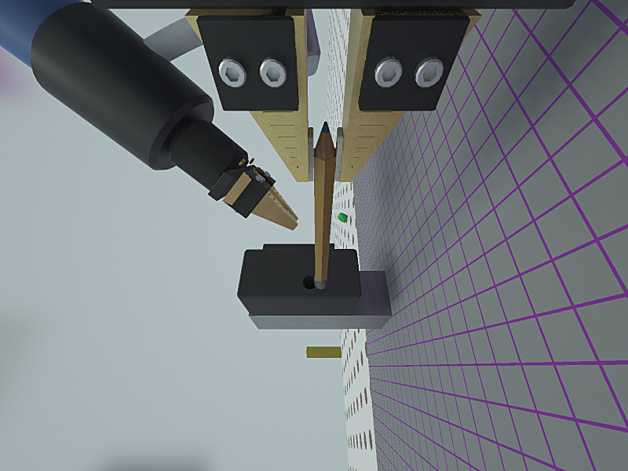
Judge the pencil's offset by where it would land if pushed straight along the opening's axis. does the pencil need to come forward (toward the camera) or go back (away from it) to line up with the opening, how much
back, 5.5 mm
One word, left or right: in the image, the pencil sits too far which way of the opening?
right
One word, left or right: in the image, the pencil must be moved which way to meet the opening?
left
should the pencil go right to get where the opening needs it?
no
